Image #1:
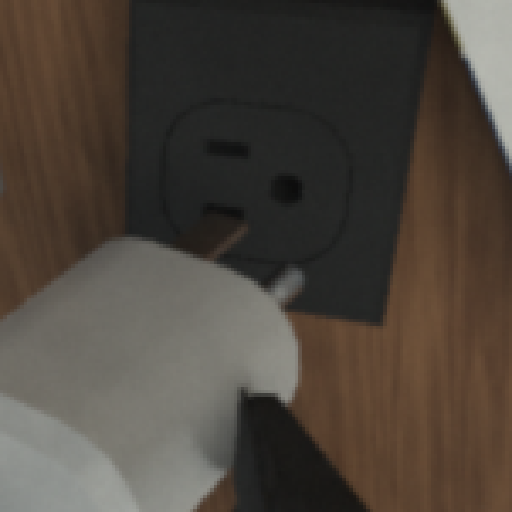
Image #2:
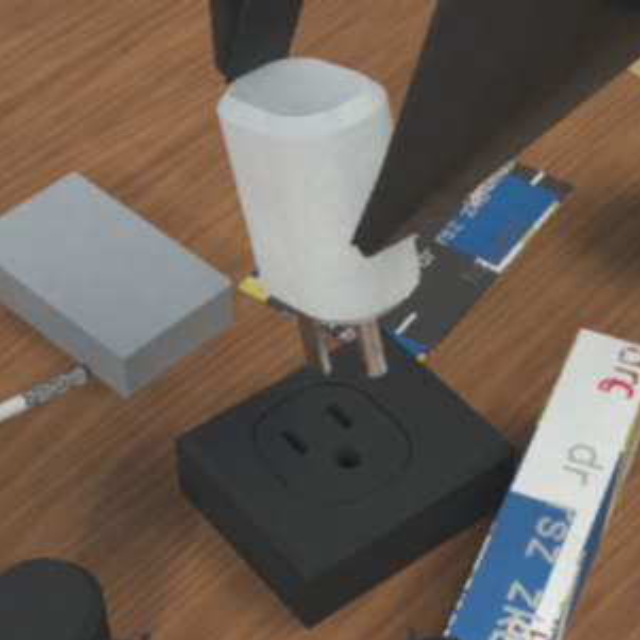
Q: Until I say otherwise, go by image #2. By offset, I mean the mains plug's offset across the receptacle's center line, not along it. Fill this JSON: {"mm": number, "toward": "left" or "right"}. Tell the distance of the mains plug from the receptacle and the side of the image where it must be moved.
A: {"mm": 5.1, "toward": "left"}

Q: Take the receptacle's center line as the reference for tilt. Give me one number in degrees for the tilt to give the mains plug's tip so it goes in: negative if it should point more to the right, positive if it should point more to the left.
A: +12°

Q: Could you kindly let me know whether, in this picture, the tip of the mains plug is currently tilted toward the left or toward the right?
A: The tip is tilted toward the right.

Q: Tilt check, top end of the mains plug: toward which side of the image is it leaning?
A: Left

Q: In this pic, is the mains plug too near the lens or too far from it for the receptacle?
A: Too near

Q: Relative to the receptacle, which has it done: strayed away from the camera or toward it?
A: toward

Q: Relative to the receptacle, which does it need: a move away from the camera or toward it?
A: away

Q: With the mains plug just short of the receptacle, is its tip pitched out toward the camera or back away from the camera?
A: Out toward the camera

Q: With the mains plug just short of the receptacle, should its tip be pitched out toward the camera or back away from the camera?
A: Back away from the camera

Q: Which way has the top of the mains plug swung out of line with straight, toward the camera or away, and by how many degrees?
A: Away from the camera, 14°
